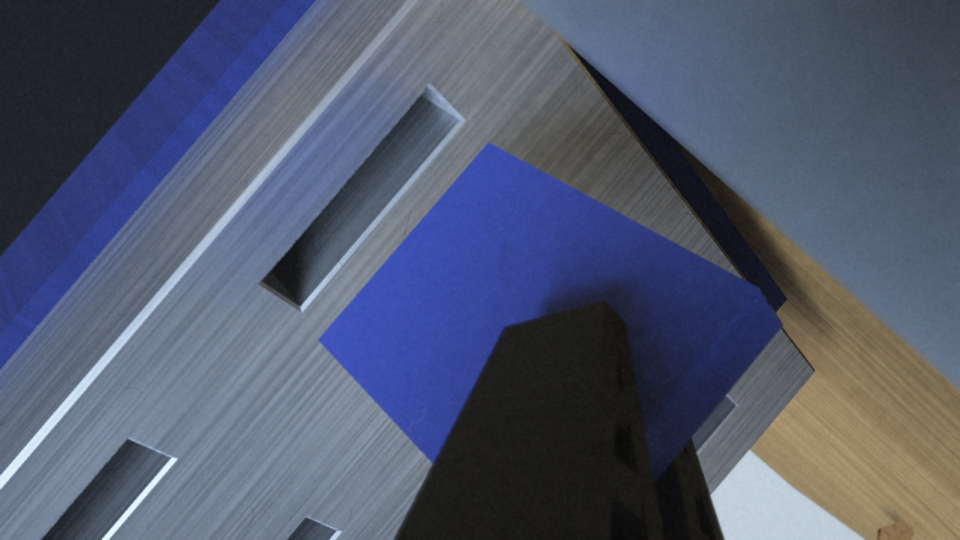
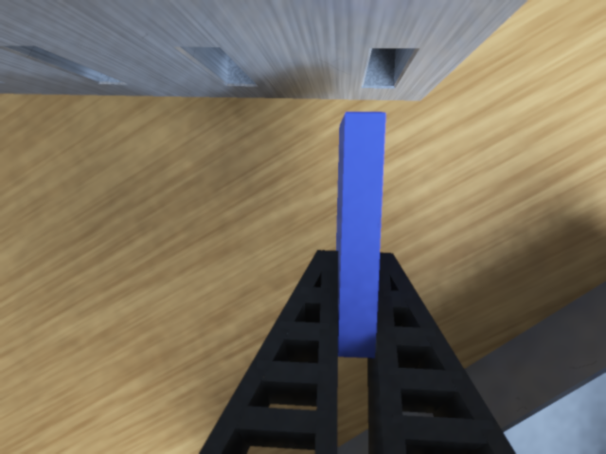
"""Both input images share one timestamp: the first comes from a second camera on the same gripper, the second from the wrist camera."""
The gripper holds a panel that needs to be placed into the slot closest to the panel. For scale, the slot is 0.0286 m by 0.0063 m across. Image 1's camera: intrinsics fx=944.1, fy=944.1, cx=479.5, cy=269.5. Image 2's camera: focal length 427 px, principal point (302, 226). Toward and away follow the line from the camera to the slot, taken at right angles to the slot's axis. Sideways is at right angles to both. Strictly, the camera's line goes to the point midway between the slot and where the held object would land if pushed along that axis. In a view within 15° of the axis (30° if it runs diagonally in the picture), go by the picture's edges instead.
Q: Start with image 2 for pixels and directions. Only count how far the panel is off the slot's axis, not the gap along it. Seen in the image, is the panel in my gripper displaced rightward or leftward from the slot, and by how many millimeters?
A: Leftward, 4 mm
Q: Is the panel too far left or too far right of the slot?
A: left
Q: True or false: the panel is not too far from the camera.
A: True
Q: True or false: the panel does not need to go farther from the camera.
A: False
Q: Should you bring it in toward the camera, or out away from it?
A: Out away from it
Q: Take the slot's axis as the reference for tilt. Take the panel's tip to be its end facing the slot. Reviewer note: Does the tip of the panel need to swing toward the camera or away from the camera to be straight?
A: The tip needs to swing 3° away from the camera.
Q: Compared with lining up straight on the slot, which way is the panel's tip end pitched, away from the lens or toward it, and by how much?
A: Toward the lens, 3°
